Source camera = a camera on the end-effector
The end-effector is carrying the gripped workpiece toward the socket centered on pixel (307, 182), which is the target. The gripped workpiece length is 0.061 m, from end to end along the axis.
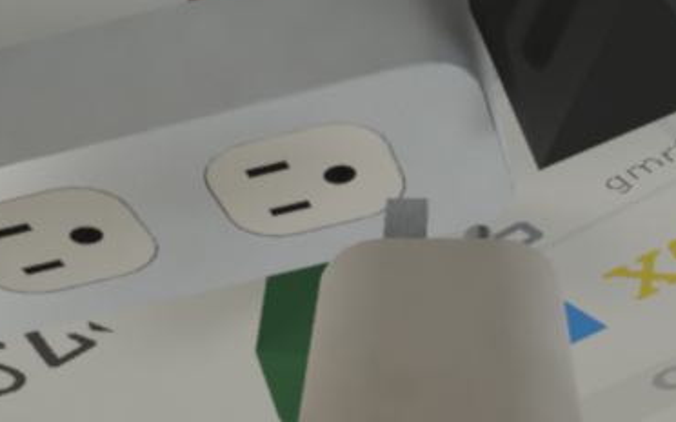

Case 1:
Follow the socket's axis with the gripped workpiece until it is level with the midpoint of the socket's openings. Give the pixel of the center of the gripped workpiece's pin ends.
(425, 129)

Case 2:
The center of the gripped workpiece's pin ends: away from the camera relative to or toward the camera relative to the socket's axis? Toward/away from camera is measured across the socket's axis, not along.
Toward

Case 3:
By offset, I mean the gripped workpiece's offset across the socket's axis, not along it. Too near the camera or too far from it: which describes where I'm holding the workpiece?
Too near the camera.

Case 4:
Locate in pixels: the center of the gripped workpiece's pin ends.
(440, 235)

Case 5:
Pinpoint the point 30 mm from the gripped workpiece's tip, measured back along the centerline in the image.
(440, 385)

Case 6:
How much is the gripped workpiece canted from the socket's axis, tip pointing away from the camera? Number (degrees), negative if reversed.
22

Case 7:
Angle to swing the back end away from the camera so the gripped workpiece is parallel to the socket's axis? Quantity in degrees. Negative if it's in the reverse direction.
22

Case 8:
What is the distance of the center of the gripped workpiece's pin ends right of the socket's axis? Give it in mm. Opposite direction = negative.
21.0

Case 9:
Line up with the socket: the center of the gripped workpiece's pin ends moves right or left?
Left

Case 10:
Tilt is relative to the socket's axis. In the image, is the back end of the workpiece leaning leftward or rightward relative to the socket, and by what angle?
Leftward, 7°

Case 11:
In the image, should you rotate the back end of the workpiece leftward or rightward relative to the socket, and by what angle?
Rightward, 7°

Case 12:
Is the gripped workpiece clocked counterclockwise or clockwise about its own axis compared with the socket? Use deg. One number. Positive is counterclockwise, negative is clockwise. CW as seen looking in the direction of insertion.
-14

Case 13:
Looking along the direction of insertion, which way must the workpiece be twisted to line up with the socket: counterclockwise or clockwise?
counterclockwise
